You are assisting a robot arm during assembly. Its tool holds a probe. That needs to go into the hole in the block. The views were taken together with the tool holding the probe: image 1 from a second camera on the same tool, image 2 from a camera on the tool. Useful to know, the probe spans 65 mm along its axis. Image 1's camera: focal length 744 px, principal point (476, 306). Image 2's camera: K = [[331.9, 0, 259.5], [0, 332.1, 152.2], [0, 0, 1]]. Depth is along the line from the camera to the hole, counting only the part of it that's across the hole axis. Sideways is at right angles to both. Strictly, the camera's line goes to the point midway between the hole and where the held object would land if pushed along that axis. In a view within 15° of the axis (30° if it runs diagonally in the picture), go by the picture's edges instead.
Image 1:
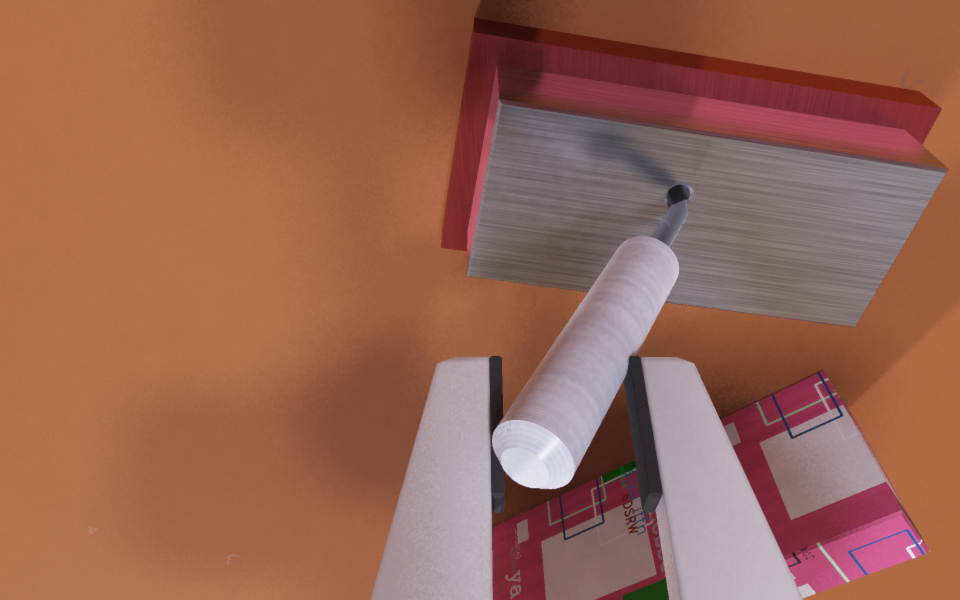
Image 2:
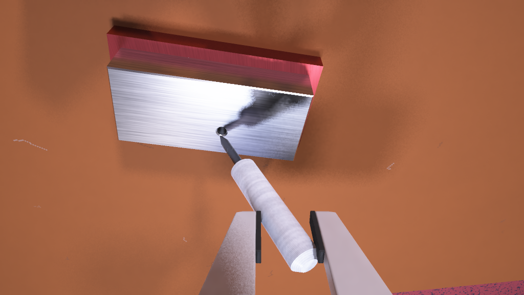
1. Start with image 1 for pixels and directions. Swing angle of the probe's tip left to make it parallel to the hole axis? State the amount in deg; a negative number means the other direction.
23

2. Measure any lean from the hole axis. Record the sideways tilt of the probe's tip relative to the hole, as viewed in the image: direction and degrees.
Right, 23°

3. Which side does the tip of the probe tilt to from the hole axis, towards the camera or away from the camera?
Away
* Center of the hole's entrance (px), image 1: (679, 196)
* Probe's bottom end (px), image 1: (685, 200)
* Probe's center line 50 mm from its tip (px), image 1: (575, 382)
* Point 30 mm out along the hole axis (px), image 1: (727, 301)
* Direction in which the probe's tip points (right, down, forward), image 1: [0.46, -0.53, 0.71]
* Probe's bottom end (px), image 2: (220, 135)
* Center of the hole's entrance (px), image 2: (221, 131)
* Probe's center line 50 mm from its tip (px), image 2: (282, 226)
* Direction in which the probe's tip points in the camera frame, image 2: [-0.46, -0.58, 0.67]
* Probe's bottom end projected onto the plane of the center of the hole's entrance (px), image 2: (220, 132)
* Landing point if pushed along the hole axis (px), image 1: (682, 194)
